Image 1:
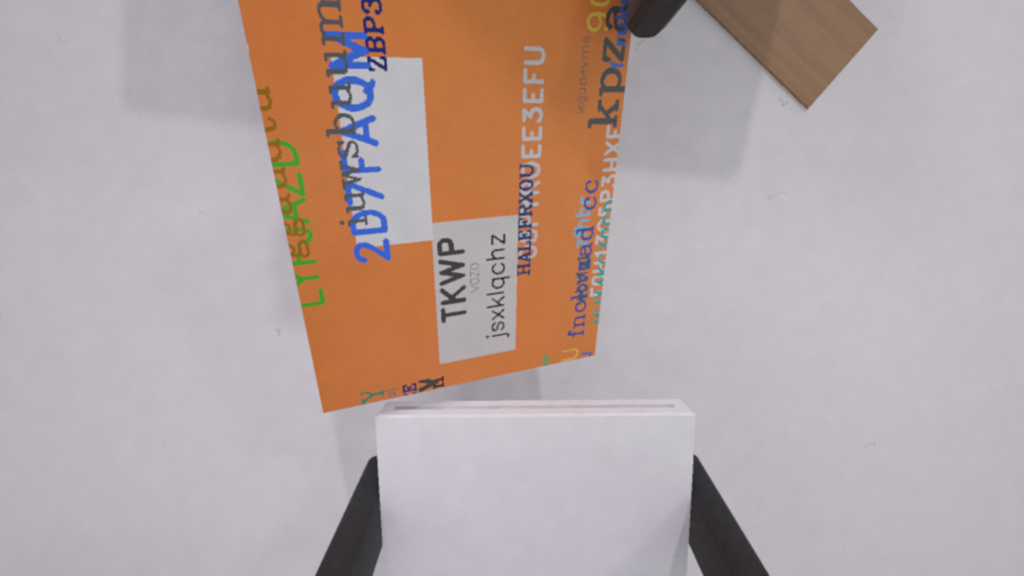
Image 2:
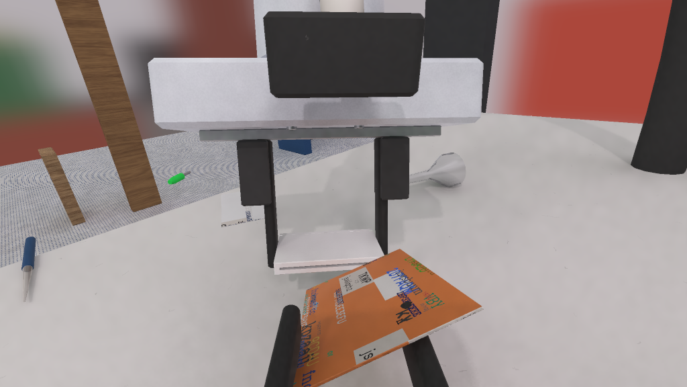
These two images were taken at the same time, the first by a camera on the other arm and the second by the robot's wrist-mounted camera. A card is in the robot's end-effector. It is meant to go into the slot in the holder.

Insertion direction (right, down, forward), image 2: [-0.10, -0.29, 0.95]
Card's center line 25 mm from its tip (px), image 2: (359, 283)
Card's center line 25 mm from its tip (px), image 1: (468, 261)

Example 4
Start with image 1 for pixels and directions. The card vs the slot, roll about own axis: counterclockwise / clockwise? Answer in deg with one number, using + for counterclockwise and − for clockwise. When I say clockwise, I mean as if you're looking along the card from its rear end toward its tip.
21

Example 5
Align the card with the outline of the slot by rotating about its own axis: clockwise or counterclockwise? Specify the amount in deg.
21° clockwise

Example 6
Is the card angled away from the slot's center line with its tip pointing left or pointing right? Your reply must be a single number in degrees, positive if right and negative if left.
-1

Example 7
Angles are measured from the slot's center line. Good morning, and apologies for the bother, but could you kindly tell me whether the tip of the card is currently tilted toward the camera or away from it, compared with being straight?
Away

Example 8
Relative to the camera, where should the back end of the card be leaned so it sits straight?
Away from the camera
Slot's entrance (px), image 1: (534, 406)
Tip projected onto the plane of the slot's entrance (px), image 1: (472, 407)

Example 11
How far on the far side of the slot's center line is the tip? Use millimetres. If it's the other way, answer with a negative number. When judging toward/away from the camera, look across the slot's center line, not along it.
0.4
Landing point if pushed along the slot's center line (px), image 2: (352, 264)
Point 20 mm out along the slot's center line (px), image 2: (332, 287)

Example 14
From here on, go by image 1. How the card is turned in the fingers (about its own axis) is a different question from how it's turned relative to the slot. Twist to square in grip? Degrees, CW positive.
+22°

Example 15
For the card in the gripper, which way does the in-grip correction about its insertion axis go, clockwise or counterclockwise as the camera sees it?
clockwise
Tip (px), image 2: (353, 269)
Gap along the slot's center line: 5.4 mm
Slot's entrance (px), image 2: (330, 265)
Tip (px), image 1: (471, 380)
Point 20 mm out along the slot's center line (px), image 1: (534, 306)
